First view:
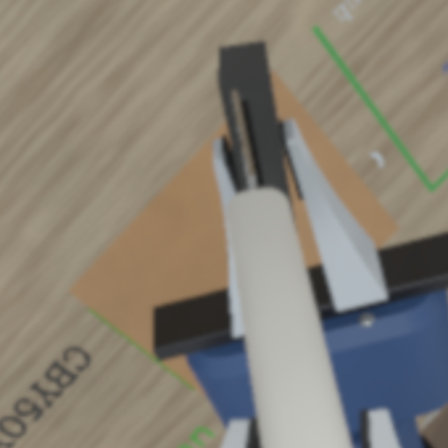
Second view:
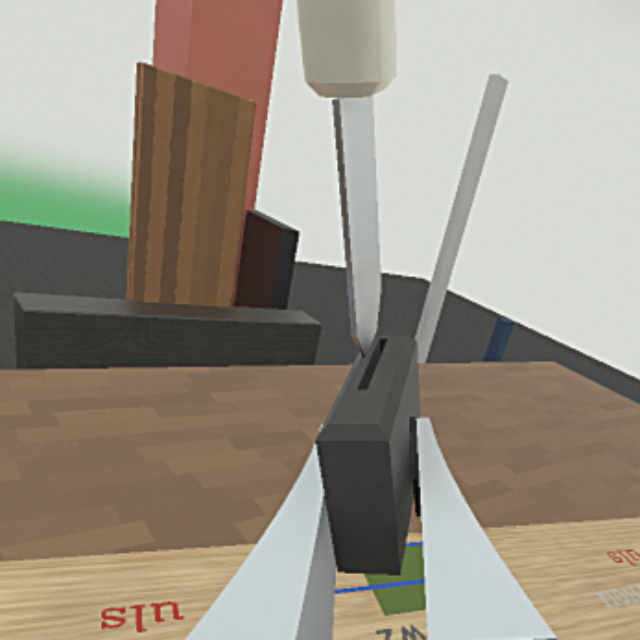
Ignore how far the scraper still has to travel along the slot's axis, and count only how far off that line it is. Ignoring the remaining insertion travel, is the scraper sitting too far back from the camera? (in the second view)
Yes.
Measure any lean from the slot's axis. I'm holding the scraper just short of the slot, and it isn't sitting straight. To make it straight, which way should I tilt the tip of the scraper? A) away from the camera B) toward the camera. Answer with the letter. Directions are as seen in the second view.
B
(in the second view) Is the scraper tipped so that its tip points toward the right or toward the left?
Its tip points toward the left.
